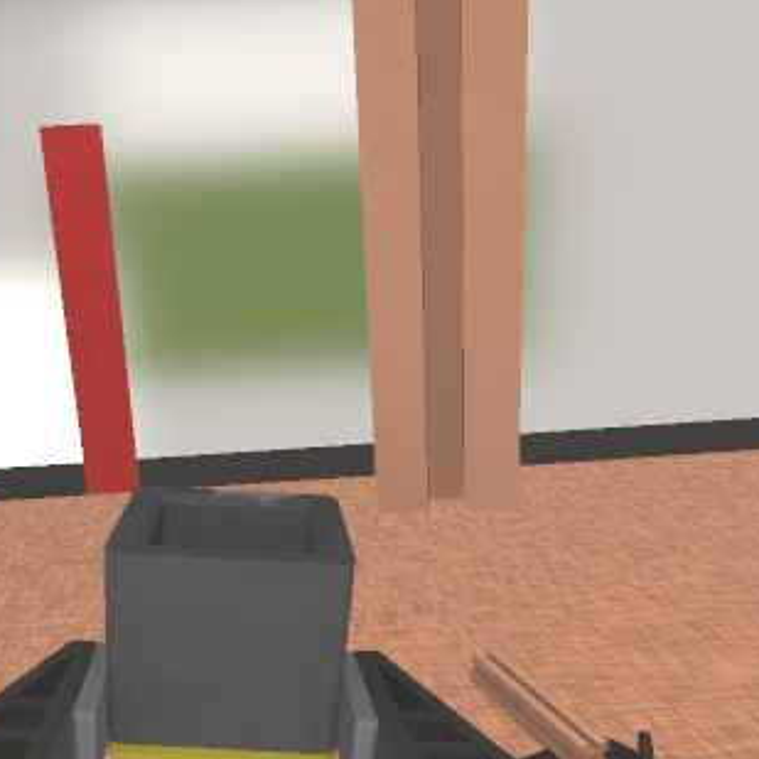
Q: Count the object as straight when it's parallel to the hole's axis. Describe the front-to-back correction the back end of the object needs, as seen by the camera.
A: Leaning away from the camera
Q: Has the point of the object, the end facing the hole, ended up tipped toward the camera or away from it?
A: Away from it
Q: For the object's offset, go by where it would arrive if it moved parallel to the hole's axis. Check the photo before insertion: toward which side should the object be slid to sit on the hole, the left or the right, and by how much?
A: The left, 23.4 mm
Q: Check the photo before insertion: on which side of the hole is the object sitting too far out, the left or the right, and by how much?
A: The right, 23.4 mm
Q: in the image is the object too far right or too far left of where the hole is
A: too far right
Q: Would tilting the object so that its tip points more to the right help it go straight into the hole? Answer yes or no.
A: no
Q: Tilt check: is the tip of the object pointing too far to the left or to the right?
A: right
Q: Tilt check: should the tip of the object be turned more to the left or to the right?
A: left
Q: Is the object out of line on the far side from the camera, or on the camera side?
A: On the far side from the camera, 13.2 mm.
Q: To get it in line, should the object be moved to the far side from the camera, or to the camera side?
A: To the camera side, 13.2 mm.
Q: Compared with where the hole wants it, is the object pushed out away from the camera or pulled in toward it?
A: Pushed out
